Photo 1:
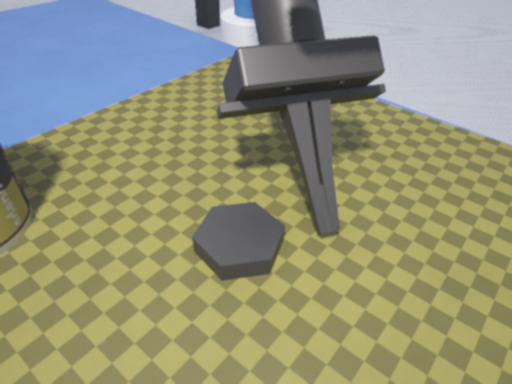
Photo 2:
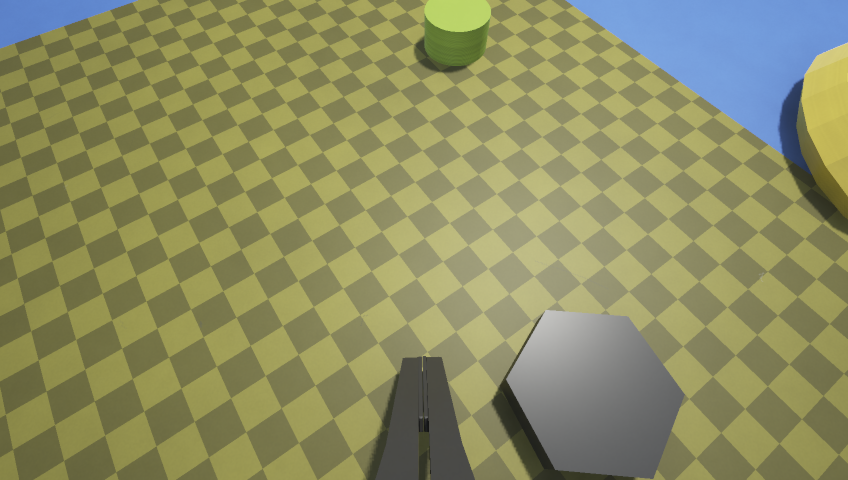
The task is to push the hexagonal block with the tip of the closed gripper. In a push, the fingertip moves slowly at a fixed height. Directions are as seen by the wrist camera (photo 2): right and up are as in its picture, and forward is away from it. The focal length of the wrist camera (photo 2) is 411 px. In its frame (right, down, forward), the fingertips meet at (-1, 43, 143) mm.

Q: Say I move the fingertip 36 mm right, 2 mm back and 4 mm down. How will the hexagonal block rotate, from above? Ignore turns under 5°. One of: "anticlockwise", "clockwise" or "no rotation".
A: no rotation

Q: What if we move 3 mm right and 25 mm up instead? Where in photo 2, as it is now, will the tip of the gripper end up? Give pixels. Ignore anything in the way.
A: (432, 289)

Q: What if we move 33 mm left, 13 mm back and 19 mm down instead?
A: (319, 435)
